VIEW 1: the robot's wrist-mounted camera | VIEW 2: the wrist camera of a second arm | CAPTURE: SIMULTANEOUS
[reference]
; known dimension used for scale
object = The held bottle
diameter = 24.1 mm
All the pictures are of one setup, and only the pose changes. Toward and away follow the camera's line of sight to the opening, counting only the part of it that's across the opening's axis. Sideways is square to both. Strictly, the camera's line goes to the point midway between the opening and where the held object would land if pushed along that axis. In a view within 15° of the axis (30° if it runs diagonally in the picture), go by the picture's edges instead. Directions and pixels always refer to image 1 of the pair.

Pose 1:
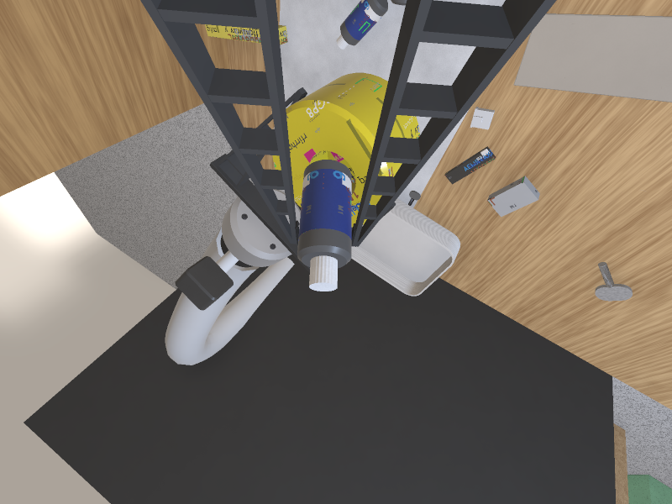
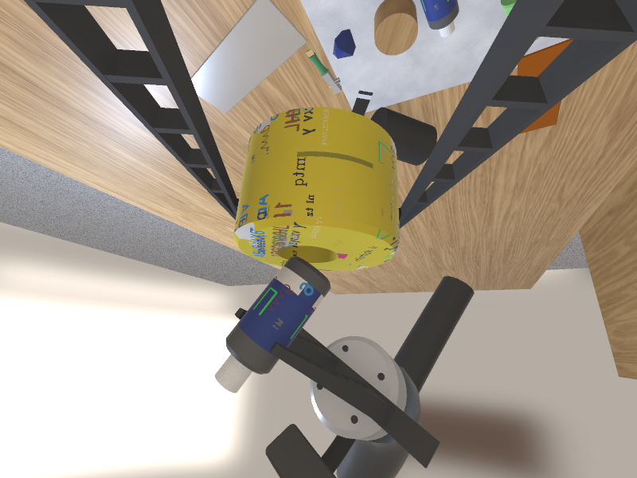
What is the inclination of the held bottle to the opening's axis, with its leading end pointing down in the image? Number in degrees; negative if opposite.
-34
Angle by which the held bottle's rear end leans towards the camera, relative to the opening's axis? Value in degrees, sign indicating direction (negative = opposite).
2
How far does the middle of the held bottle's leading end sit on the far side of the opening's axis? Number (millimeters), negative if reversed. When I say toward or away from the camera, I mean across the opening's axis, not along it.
-5
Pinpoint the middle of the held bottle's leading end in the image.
[327, 173]
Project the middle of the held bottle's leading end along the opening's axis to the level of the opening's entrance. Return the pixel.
[333, 167]
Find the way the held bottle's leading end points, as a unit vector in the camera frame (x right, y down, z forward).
[0.02, -0.91, 0.42]

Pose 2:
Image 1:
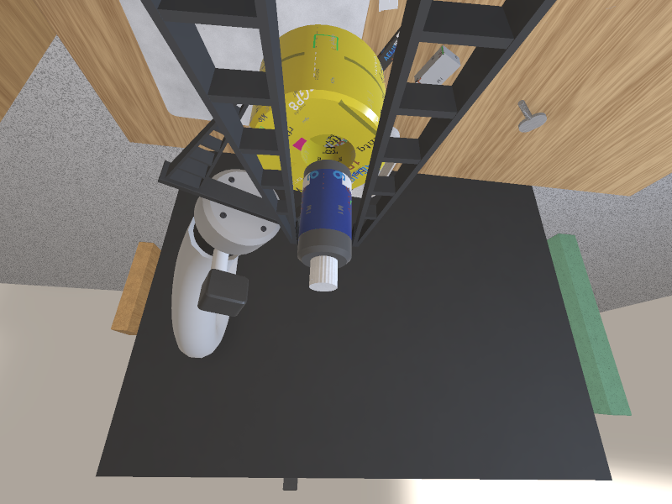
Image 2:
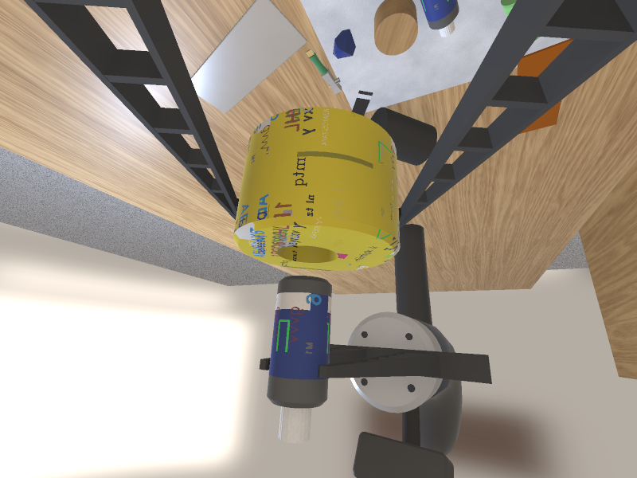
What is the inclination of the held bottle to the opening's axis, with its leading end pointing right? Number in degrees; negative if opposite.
0
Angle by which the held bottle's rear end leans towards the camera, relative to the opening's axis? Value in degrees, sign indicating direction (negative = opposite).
0
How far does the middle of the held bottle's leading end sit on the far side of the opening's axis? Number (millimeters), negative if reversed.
0
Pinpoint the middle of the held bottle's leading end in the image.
[327, 173]
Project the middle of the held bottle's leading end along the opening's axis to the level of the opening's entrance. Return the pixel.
[328, 155]
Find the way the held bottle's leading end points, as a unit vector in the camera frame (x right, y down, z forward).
[0.02, -0.91, 0.42]

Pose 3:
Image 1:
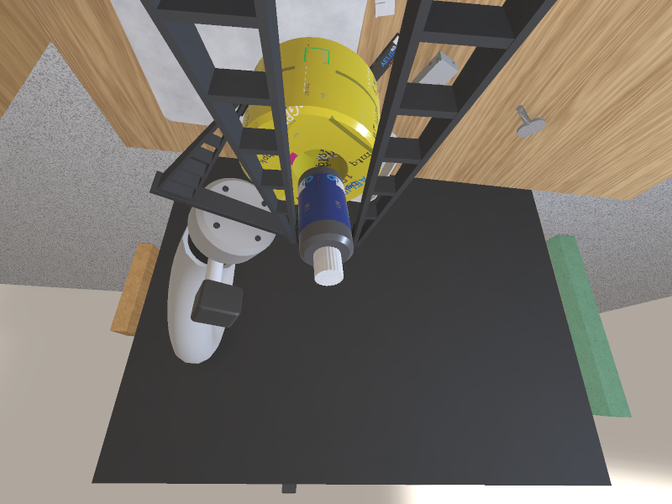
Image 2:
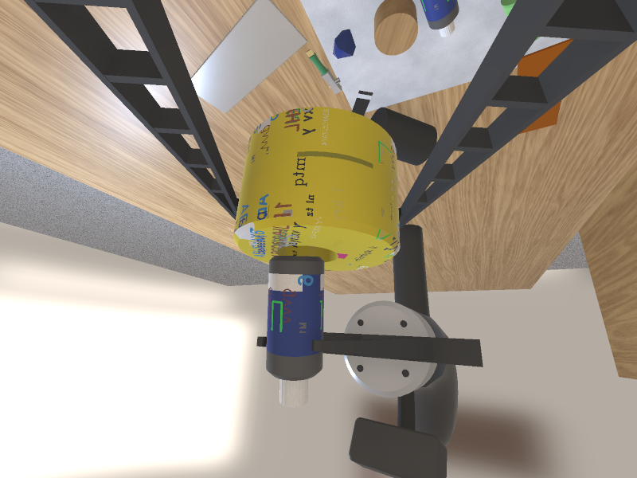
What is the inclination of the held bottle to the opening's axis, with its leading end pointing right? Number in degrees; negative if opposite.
-5
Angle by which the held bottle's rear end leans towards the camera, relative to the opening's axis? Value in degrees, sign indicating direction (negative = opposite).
14
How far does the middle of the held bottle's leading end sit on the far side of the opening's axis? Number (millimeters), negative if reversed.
8
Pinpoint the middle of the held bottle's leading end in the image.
[320, 182]
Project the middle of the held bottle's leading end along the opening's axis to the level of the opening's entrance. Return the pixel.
[320, 178]
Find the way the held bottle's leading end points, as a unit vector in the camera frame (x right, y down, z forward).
[-0.09, -0.78, 0.61]
